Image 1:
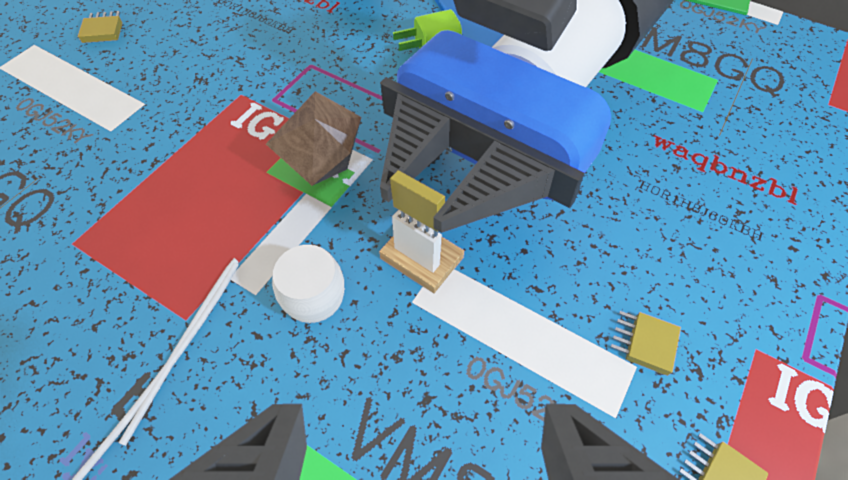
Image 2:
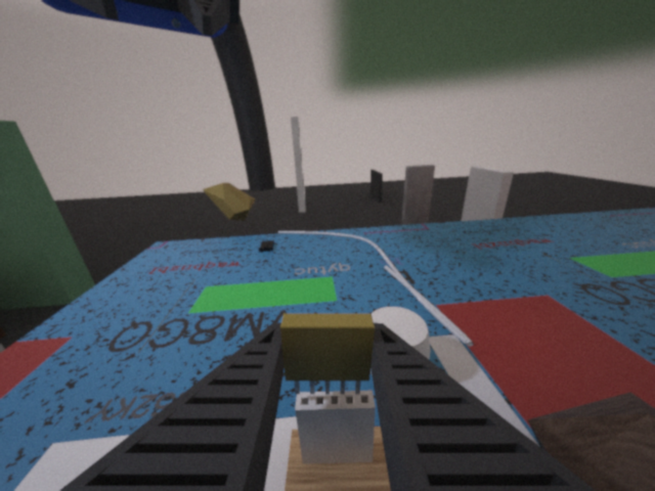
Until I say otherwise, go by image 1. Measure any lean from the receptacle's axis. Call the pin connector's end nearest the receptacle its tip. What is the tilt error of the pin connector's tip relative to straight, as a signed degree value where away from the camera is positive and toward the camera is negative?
-1.6°

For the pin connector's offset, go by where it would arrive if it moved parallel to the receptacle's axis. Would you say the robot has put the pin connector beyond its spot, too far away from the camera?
No

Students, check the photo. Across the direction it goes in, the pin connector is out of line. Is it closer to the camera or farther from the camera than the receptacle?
Closer

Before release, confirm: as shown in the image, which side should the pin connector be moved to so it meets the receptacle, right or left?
Left

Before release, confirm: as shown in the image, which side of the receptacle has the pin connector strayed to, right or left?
Right

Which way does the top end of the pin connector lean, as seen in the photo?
Left
